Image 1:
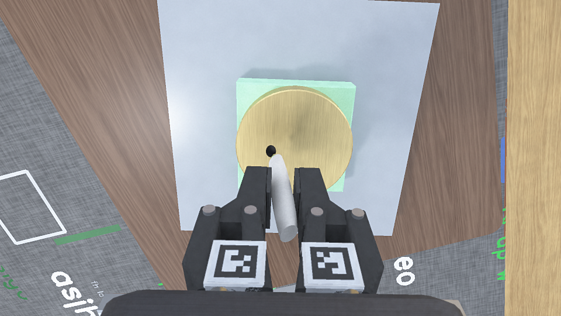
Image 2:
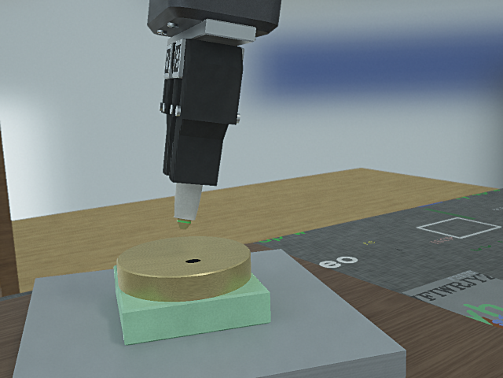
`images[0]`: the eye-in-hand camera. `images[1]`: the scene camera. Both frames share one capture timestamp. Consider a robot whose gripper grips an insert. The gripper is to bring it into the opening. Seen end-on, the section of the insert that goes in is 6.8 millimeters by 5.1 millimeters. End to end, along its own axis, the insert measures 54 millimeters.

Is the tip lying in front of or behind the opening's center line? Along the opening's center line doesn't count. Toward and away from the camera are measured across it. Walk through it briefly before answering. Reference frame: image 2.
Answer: Image 2: tip at [183, 229], opening at [193, 261]
Image 1: tip at [274, 156], opening at [270, 151]
Let g be the gap along the axis, d the offset away from image 2's camera, and s the offset to the right in image 2
s ≈ -4.1 mm
In image 2 it looks 15.9 mm out along the axis: 0.95 g + 0.3 d = 15.9
In image 1 it looks 2.1 mm across the axis (right is positive): 0.99 d - 0.12 s = 2.1
Solving: g = 16.2 mm, d = 1.6 mm
Answer: behind
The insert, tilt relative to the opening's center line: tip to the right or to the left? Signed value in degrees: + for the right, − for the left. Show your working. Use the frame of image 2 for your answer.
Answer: Tip at [183, 229]
20 mm back along its center line: [188, 189]
If it were straight, that would be at [180, 189]
The difference has a component of 8.1 px to the right
At about 2.05 px/mm, that's 8.1 / 2.05 = 4.0 mm
Its back end leans asin(4.0 / 20) = 12° that way, so its tip points to the left
Answer: -12
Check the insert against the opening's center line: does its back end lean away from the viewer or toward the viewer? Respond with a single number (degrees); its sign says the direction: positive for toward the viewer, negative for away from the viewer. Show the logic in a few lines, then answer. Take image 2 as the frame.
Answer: If it were straight, the insert would be seen about 76° from end-on
It's seen about 85° from end-on
Its back end leans 85 - 76 = 9° away from the viewer, so its tip points toward the viewer
Answer: -9
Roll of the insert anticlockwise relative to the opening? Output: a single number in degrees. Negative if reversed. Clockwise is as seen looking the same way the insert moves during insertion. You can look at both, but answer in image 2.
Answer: -21
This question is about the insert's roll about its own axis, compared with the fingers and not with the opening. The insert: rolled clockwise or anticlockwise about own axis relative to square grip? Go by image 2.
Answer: clockwise
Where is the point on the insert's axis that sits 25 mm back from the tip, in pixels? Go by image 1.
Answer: [280, 186]
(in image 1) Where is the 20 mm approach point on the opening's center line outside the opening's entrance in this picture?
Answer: [269, 165]
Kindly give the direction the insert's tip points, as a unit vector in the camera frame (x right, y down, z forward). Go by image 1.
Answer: [-0.13, -0.59, 0.80]
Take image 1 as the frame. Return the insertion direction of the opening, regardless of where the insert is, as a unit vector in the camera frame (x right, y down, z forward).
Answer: [-0.01, -0.39, 0.92]
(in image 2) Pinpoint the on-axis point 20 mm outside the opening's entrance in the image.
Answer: [190, 222]
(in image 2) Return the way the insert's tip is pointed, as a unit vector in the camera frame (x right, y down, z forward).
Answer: [-0.14, 0.99, 0.00]
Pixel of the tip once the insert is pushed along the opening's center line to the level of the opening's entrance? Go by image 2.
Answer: [184, 260]
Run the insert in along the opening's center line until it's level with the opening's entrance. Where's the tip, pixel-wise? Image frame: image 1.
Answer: [274, 145]
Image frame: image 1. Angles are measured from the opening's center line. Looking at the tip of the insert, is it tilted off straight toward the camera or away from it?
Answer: Toward
